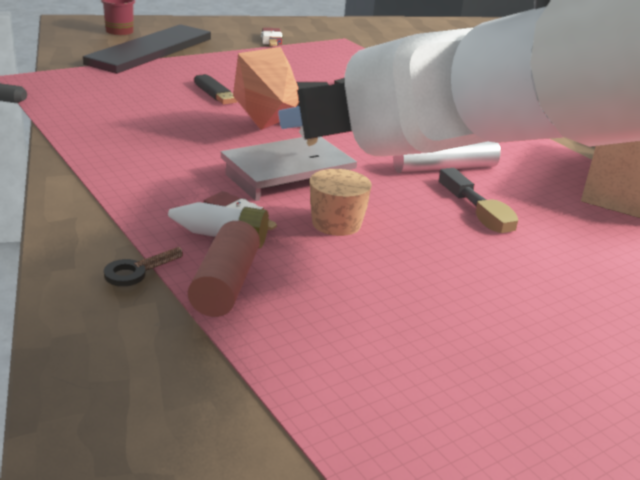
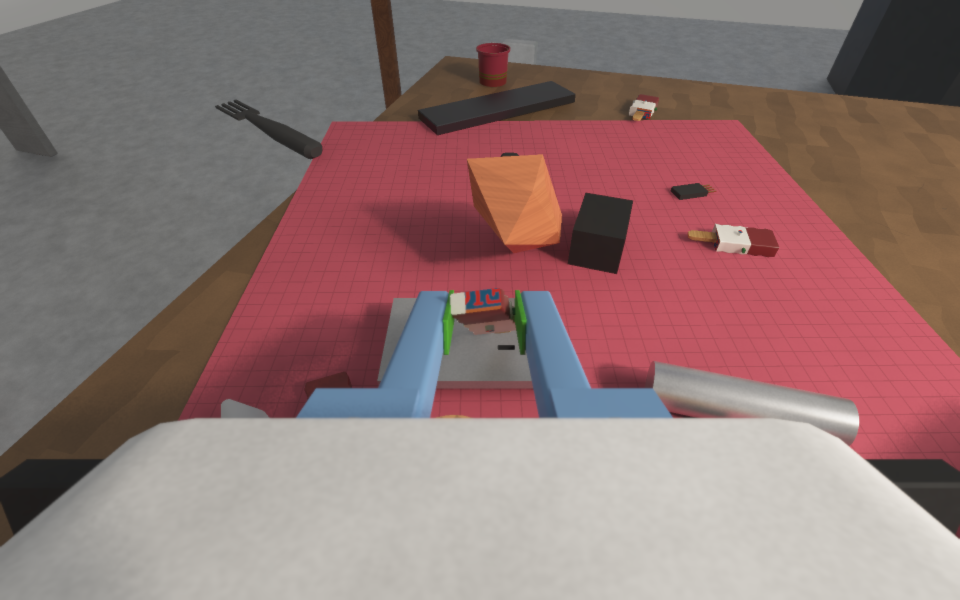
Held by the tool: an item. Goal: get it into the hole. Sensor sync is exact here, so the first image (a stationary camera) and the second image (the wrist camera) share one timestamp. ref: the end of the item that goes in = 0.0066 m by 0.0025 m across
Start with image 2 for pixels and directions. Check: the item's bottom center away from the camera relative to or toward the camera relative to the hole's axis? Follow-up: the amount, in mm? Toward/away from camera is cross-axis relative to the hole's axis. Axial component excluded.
Away, 2 mm
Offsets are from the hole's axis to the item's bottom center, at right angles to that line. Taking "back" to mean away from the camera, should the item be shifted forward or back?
forward
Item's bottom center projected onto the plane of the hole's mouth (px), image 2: (503,343)
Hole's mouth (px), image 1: (314,156)
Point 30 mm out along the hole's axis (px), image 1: (317,111)
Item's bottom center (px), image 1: (311,144)
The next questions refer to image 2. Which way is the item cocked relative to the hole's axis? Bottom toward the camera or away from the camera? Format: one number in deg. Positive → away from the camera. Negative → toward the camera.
+31.1
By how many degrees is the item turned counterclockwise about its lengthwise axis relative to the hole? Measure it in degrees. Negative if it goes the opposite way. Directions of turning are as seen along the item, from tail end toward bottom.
0.0
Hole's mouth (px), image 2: (506,347)
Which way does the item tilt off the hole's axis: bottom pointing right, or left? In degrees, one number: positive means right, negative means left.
+11.6
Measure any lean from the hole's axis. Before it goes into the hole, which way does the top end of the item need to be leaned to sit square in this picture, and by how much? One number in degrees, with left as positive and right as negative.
-11.6°
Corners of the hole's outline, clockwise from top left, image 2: (497,344), (514,344), (515,350), (497,350)
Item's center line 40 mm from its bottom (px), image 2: (479,305)
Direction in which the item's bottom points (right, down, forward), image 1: [-0.13, 0.45, 0.88]
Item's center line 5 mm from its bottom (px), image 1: (312,140)
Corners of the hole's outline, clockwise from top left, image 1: (308,156), (317,154), (320,156), (310,158)
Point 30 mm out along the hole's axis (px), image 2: (508,293)
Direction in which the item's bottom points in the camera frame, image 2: [0.23, 0.26, 0.94]
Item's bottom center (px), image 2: (503,330)
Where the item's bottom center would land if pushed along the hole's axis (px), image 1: (310,155)
